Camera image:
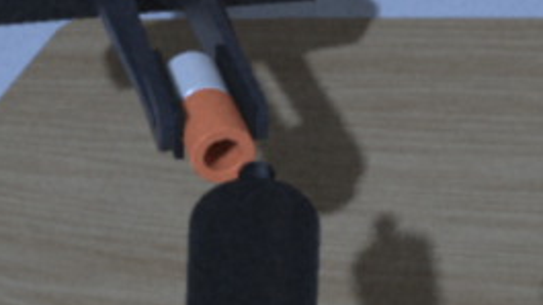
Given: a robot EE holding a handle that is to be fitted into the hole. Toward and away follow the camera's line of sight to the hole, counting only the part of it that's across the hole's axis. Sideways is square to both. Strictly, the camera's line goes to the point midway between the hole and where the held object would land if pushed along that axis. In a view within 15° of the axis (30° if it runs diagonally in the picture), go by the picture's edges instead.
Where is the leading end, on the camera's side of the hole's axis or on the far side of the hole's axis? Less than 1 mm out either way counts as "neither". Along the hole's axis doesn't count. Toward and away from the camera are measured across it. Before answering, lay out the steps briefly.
Leading end at (256, 175), hole at (223, 156)
Gap along the axis ≈ 26.0 mm
Pushed straight in, it lands at (225, 110)
Its miss has a component of 41.4 px towards the camera
Scale that way ≈ 3.5 px/mm
Offset = 41.4 / 3.5 = 11.8 mm
Answer: camera's side
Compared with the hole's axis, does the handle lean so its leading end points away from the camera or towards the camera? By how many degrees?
7° away
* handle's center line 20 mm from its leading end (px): (254, 236)
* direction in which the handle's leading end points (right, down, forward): [0.06, -0.44, 0.90]
